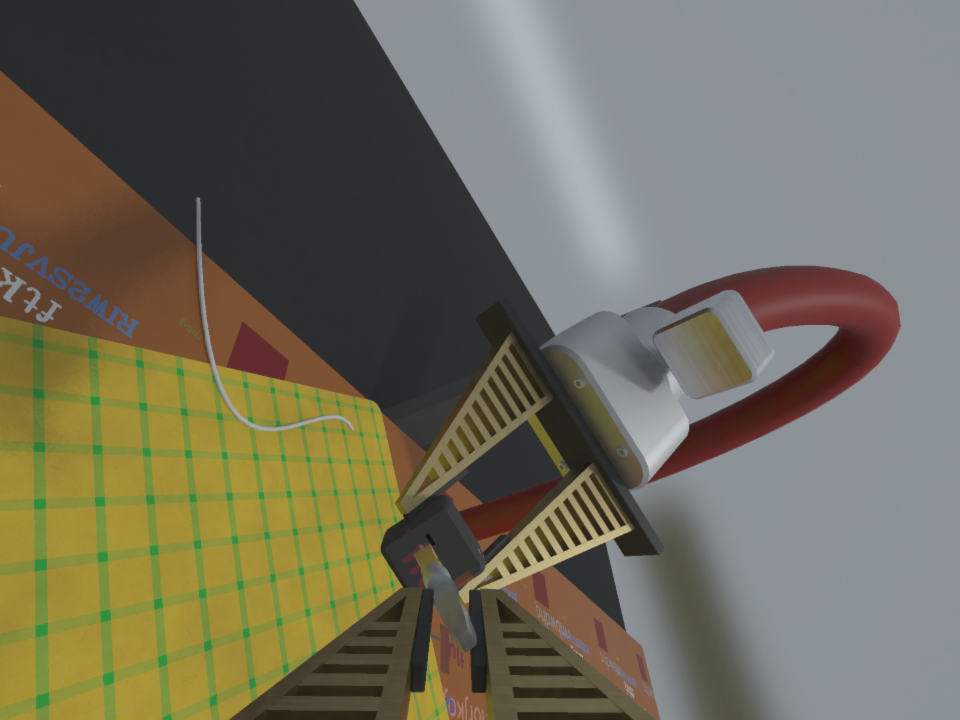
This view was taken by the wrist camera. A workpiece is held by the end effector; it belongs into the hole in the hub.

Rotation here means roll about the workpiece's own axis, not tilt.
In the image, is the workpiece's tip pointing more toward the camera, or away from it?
Away
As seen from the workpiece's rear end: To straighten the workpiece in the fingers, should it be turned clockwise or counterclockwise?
Clockwise
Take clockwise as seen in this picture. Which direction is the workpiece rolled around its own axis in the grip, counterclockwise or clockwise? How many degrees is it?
Counterclockwise, 30°
